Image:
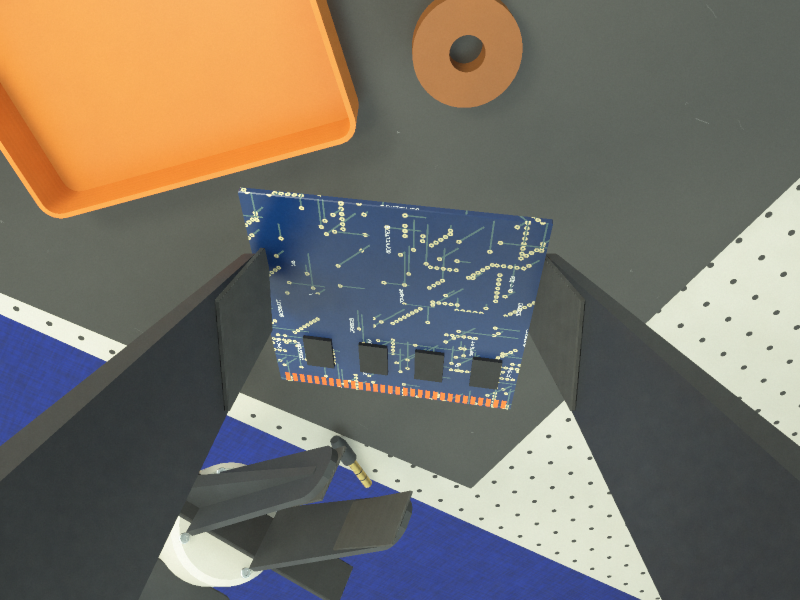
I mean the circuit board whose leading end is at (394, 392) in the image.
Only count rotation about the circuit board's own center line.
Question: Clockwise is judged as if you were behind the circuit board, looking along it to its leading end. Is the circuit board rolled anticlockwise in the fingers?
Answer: No
